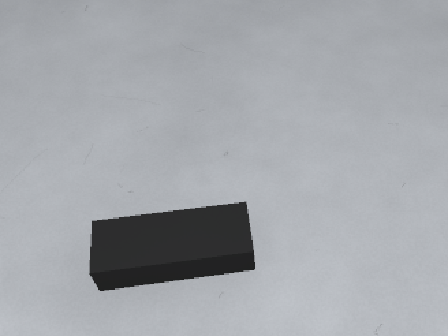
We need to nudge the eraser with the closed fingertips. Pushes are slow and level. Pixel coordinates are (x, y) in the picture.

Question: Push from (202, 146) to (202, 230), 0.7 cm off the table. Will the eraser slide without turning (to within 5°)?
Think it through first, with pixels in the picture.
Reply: In the picture, it goes mostly down.
The center of mass is at (174, 245).
The push's line passes right of the center of mass.
Pushing down, right of the center of mass, turns it clockwise.
Answer: No
